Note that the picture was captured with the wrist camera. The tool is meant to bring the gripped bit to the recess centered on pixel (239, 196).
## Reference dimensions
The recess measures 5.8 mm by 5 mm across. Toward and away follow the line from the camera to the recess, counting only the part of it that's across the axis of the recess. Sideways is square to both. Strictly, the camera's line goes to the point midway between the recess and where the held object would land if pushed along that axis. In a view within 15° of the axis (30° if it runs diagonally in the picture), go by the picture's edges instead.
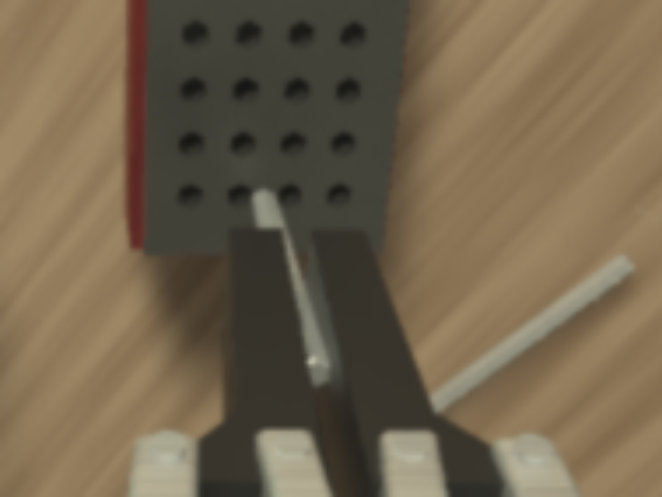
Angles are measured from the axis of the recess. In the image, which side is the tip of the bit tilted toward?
Right

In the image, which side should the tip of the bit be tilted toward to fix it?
Left

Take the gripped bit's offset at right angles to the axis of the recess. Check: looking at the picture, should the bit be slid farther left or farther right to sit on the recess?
Farther left

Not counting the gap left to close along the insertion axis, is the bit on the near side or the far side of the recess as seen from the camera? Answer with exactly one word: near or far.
far

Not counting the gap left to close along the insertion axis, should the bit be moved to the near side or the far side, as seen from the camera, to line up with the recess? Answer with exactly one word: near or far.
near

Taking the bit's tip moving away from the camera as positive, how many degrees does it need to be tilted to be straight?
-3°

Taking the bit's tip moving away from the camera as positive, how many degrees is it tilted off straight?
3°
